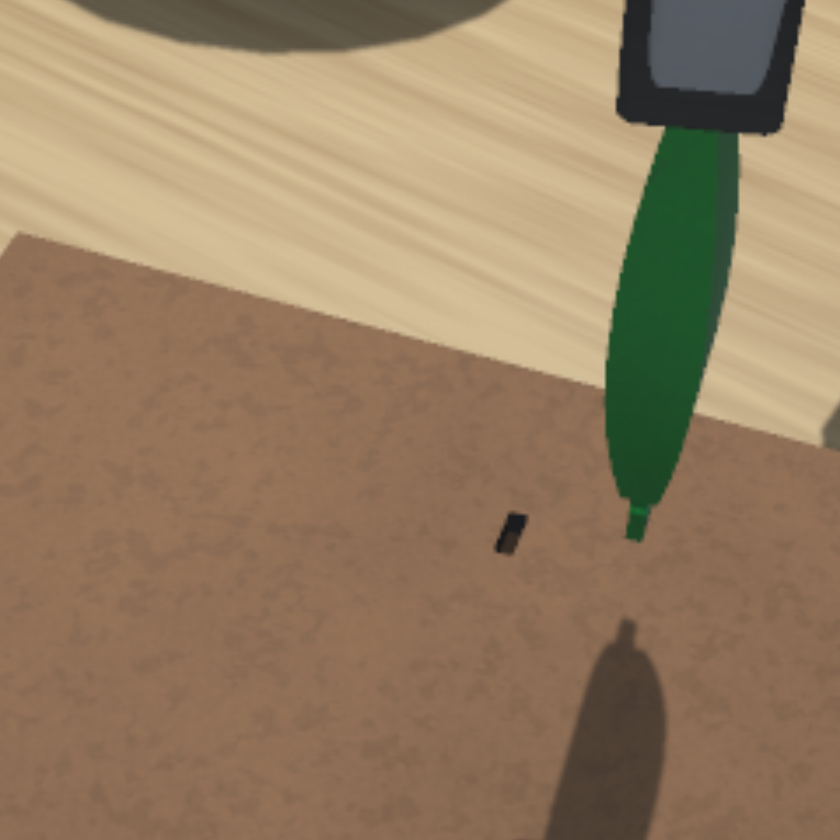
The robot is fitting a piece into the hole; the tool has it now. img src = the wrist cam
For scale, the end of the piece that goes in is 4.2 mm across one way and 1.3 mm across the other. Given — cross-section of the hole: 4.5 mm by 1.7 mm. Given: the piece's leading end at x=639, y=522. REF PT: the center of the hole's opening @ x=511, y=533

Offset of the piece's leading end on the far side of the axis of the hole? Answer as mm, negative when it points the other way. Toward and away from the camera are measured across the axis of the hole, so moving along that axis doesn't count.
-4.1

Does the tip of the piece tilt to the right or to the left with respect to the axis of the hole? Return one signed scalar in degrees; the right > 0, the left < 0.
0

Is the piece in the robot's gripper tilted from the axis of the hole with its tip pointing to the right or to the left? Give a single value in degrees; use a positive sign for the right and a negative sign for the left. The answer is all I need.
0

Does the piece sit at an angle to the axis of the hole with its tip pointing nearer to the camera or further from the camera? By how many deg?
nearer, 3°

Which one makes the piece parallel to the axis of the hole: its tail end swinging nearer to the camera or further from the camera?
nearer

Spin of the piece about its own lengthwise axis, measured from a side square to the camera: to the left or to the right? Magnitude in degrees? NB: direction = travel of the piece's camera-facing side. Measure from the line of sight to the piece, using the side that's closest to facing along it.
left, 6°

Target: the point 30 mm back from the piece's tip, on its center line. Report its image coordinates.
x=682, y=223

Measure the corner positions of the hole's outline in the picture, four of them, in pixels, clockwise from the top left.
x=509, y=510, x=529, y=516, x=512, y=556, x=492, y=551

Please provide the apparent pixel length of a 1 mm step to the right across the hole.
12.3

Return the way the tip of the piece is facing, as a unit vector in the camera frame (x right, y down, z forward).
[-0.10, 0.68, 0.73]

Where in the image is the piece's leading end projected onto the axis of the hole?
x=515, y=469
